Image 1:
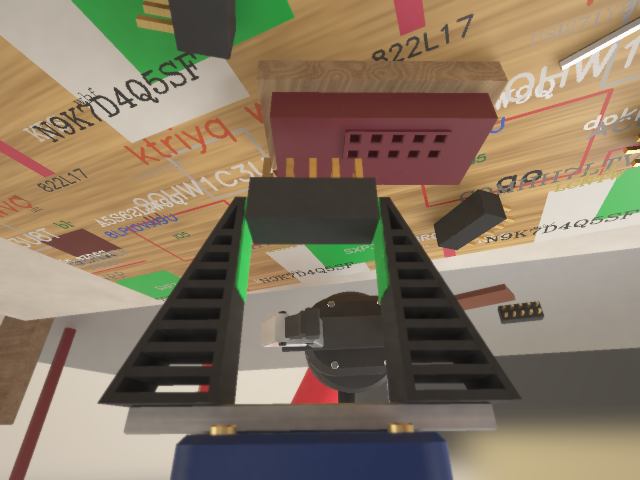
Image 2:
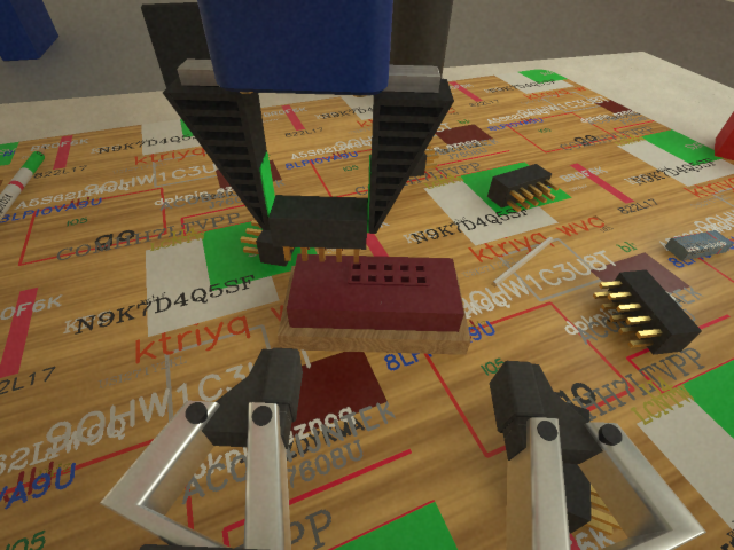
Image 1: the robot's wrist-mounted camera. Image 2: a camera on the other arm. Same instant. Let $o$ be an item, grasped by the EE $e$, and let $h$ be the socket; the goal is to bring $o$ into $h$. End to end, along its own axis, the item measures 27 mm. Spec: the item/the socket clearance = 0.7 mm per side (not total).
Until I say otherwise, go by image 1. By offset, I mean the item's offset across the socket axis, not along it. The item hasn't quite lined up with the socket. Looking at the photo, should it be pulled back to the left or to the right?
It should be pulled back to the right.

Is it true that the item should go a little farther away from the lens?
Yes
